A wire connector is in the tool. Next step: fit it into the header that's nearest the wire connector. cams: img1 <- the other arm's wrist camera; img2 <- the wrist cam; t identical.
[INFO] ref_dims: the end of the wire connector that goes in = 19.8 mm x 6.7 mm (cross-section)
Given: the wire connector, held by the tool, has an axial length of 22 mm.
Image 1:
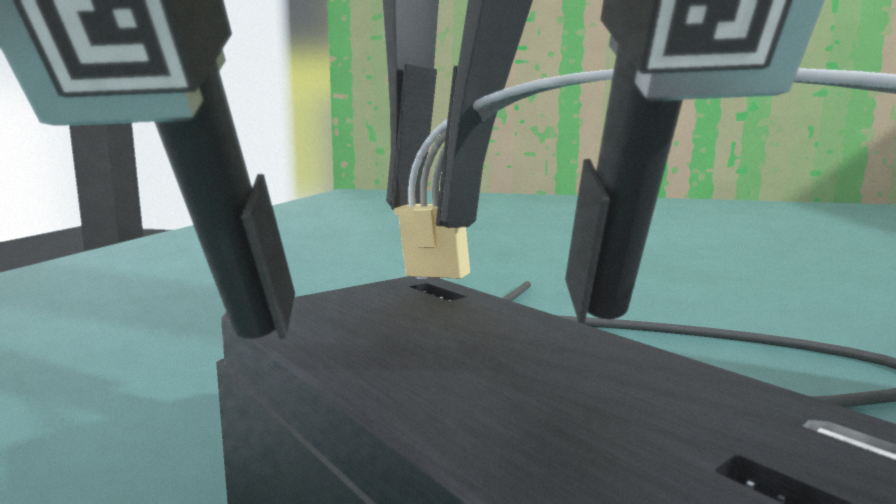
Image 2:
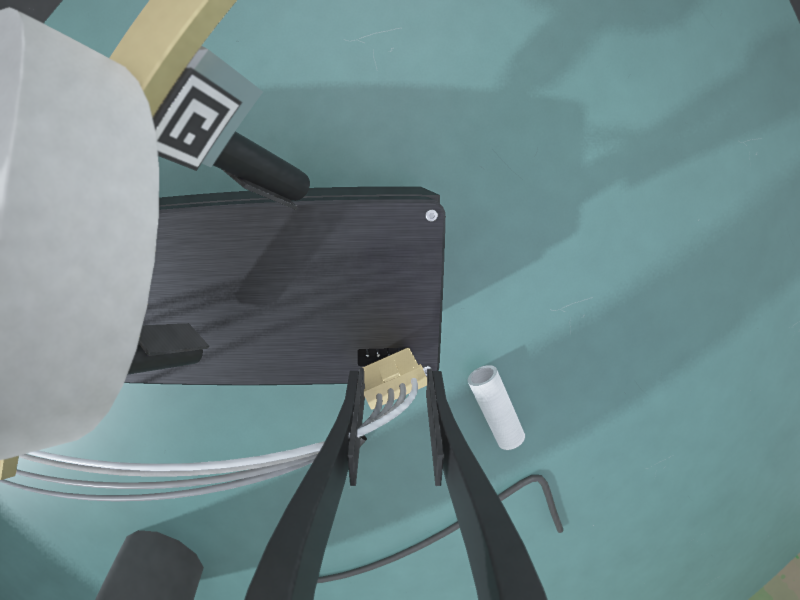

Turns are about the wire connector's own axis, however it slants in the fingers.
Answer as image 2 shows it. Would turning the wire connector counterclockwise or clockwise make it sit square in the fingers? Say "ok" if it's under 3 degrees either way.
clockwise
